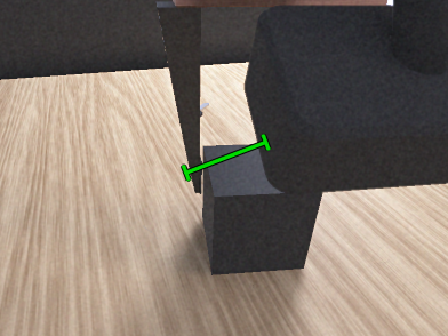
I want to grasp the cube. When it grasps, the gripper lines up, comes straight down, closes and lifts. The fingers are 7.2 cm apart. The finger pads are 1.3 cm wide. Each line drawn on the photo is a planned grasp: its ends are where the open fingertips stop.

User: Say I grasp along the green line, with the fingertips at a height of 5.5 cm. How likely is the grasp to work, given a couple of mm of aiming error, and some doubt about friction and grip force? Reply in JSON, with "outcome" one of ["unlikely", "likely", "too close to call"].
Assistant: {"outcome": "unlikely"}
